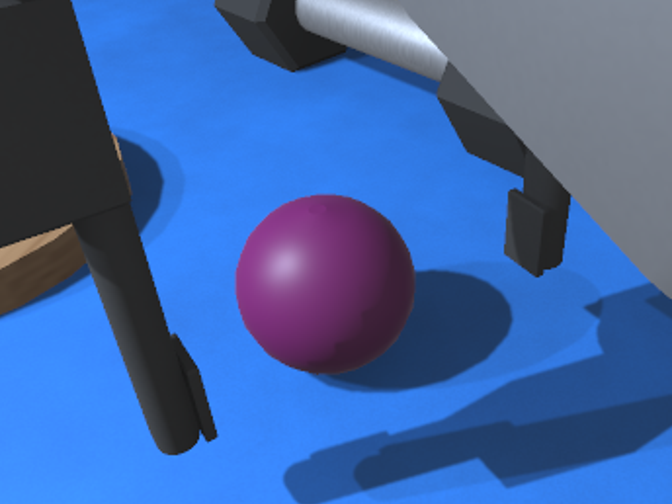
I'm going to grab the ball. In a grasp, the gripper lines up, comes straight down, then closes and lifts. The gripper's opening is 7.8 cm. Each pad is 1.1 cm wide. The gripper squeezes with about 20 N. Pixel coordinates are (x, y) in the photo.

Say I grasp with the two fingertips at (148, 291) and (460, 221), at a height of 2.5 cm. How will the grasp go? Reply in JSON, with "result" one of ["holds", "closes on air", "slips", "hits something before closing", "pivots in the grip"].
{"result": "holds"}
